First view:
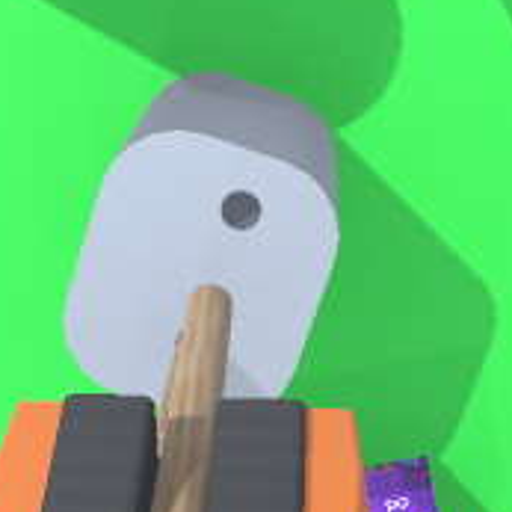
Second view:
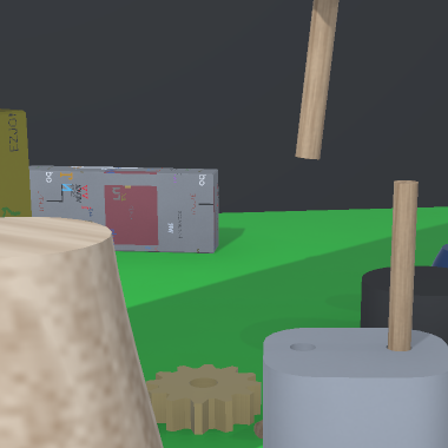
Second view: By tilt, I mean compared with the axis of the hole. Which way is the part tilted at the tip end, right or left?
Left
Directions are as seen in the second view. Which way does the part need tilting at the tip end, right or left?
Right
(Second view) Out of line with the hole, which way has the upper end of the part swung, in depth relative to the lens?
Away from the lens
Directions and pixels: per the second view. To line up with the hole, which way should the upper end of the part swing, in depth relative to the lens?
Toward the lens
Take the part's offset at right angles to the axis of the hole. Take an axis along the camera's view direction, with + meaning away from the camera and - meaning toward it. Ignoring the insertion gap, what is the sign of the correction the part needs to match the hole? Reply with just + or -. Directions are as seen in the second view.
+
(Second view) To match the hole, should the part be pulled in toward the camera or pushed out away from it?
Pushed out
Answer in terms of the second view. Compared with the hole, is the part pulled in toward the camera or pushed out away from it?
Pulled in
